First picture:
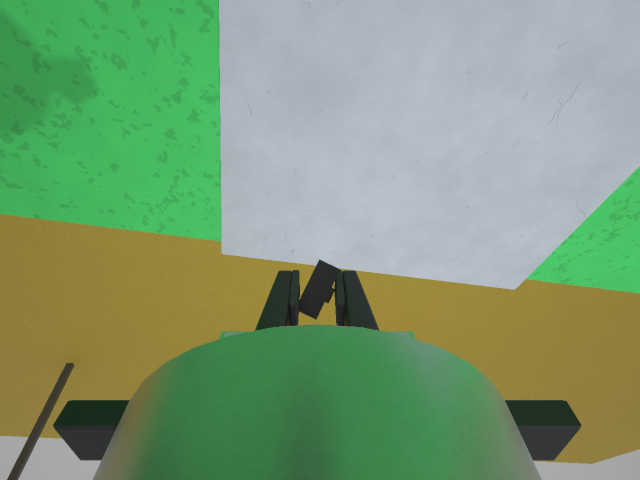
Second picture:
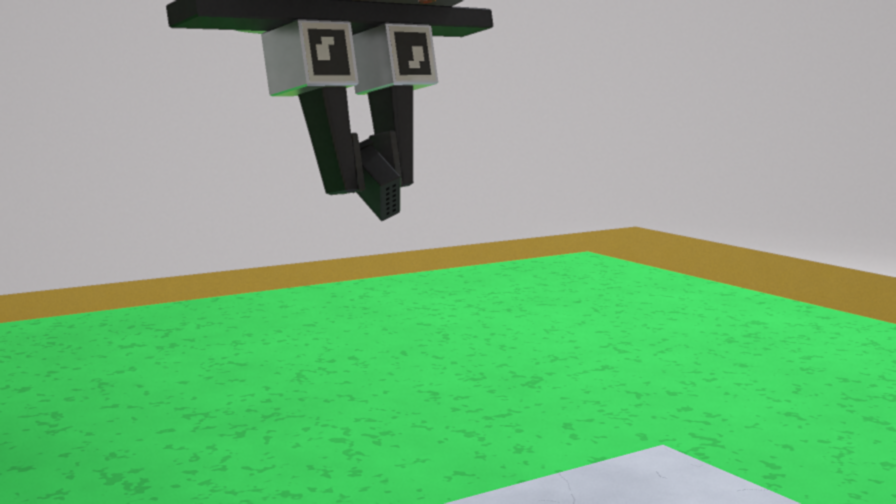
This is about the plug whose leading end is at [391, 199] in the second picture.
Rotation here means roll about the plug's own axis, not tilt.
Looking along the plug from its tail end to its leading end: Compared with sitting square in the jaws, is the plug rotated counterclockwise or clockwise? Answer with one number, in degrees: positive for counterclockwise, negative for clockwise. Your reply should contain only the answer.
-26
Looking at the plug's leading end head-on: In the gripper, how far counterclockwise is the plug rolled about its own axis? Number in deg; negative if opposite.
26
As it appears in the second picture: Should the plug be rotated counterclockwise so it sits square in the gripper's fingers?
no
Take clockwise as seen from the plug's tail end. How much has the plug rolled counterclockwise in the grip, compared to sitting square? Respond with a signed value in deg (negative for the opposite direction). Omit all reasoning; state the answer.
-26
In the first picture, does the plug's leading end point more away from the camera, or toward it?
away
